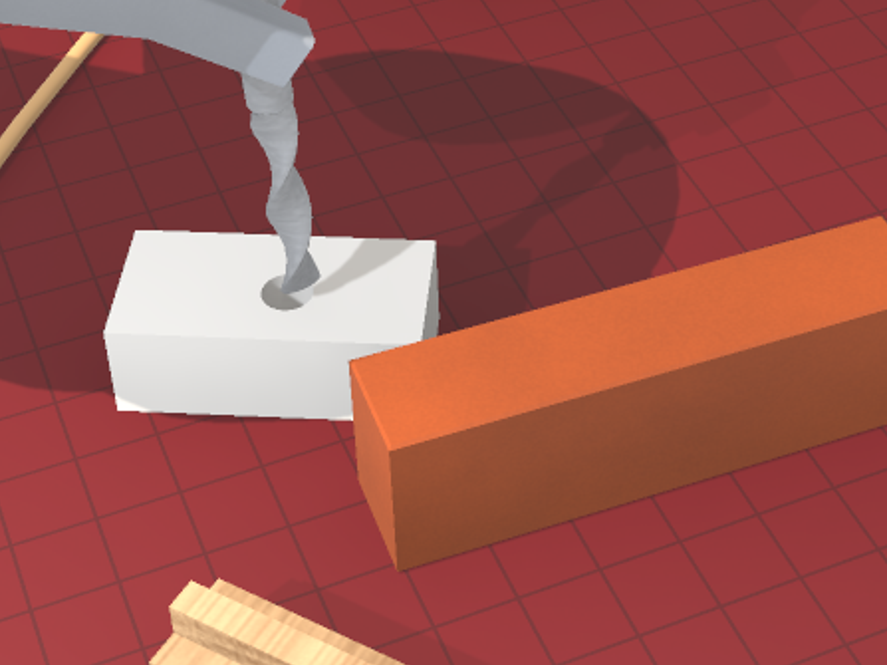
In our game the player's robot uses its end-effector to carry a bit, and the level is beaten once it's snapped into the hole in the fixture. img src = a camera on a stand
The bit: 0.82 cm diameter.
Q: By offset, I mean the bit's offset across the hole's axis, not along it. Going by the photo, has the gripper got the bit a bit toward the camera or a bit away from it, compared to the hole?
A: A bit toward the camera, 3.8 mm.
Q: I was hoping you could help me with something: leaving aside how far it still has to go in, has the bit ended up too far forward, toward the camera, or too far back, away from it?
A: forward
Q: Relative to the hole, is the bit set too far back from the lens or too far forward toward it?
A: Too far forward toward the lens, 3.8 mm.
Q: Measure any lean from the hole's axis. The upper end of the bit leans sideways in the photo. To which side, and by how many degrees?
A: Left, 3°
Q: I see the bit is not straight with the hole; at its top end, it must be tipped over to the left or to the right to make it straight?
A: It must be tipped to the right.
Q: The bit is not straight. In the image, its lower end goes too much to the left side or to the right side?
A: right
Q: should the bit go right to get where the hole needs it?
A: no
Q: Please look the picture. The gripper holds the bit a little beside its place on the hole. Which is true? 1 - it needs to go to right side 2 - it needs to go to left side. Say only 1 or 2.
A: 2
